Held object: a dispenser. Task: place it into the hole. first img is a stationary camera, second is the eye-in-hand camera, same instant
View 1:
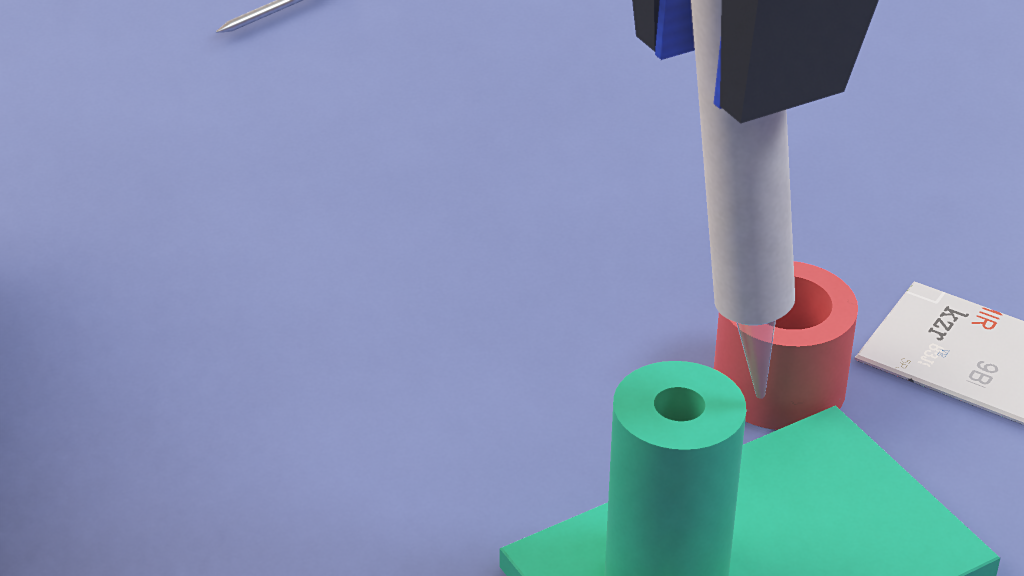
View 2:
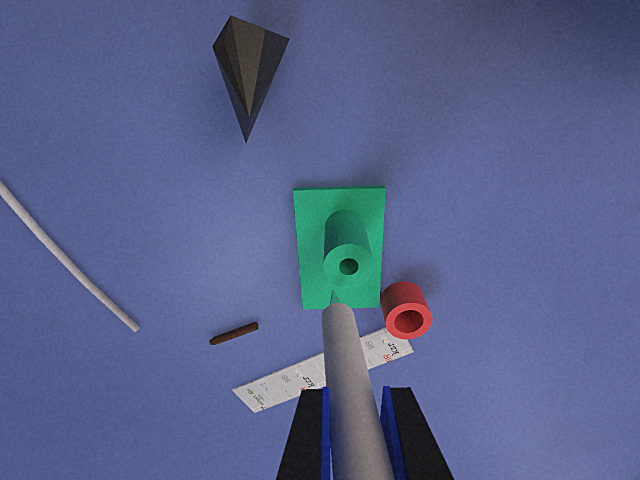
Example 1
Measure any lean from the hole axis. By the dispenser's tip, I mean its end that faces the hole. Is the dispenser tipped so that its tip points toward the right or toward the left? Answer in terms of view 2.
Its tip points toward the left.
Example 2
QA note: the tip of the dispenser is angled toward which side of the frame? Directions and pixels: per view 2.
Left
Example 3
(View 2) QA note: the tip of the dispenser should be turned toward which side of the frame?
Right
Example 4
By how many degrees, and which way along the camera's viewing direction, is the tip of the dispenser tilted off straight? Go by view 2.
6.1° away from the camera
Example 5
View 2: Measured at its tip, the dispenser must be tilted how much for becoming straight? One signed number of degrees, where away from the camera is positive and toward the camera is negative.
-6.1°
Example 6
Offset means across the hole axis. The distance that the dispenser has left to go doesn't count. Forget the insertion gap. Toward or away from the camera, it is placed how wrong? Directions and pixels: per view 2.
Too far away from the camera
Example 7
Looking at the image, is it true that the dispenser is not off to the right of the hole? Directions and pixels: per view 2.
Yes
